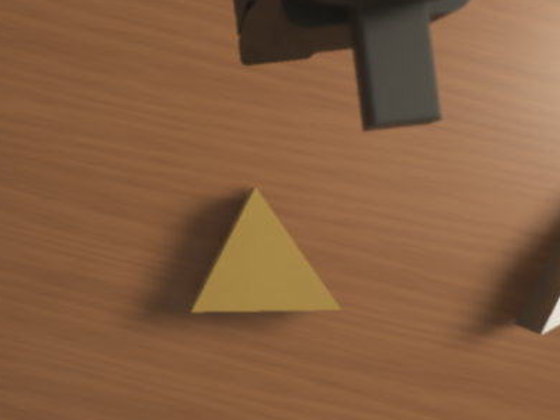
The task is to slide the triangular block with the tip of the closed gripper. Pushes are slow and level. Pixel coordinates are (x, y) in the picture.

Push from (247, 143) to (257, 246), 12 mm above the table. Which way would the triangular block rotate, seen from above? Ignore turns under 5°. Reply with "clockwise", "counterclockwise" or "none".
none
